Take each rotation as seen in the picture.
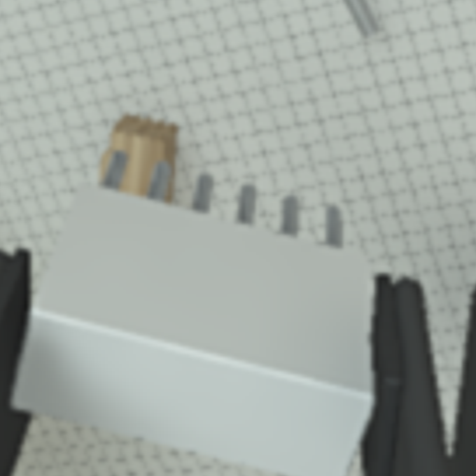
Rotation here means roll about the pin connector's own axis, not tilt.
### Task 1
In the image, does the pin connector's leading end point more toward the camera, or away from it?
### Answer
Away

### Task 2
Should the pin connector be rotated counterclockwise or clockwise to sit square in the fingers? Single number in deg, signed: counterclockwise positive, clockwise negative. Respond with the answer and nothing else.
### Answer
12

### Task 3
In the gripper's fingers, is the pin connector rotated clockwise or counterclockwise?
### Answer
Clockwise
